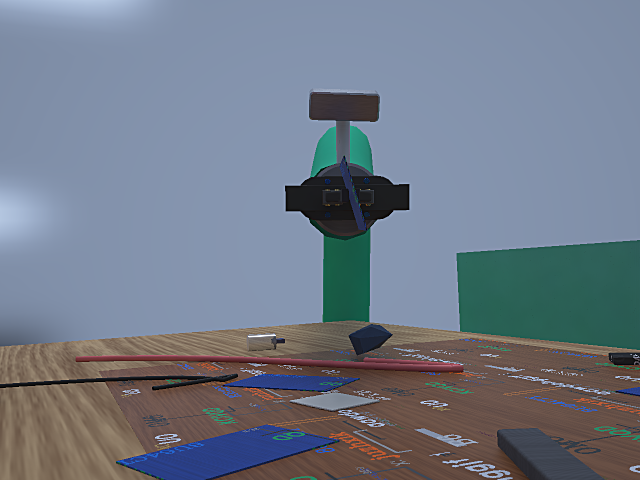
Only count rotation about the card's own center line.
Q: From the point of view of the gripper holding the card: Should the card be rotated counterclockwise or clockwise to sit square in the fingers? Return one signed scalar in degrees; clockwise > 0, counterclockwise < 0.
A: -16
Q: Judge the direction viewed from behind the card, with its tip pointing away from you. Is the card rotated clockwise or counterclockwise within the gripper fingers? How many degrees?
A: Clockwise, 16°
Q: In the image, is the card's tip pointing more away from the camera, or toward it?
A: Toward
